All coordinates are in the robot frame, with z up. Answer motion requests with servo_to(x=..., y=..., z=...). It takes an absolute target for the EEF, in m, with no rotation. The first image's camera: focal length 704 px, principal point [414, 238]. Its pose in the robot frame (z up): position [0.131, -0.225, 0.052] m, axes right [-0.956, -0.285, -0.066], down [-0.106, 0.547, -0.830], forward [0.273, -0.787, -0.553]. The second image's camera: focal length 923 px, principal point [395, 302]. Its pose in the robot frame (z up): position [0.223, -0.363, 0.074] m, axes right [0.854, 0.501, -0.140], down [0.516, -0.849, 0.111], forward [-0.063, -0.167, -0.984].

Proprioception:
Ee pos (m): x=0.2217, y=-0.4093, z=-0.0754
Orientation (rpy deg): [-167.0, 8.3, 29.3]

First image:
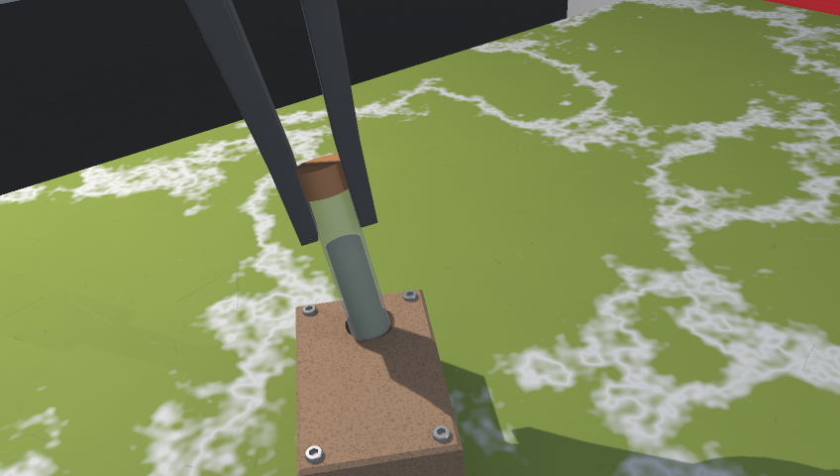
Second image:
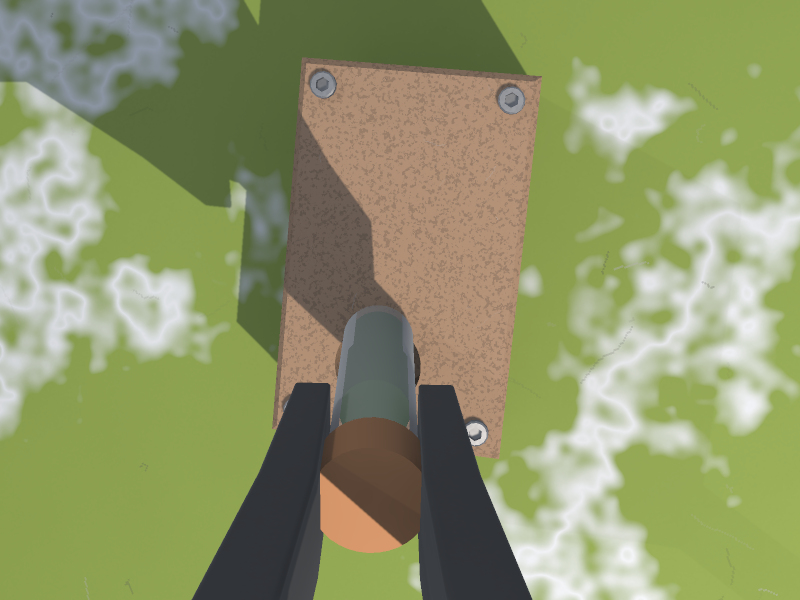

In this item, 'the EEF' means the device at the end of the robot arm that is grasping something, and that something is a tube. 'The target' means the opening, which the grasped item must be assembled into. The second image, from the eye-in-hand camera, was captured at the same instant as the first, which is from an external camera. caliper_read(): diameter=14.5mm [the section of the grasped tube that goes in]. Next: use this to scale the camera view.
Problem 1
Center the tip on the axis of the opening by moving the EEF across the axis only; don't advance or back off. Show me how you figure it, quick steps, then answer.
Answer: Now at x=0.2217, y=-0.4093, z=-0.0754
Move by x=0.0030, y=-0.0060, z=0.0000
x: 0.2217 + 0.0030 = 0.2247
y: -0.4093 - 0.0060 = -0.4153
z: -0.0754 + 0.0000 = -0.0754
So: servo_to(x=0.2247, y=-0.4153, z=-0.0754)
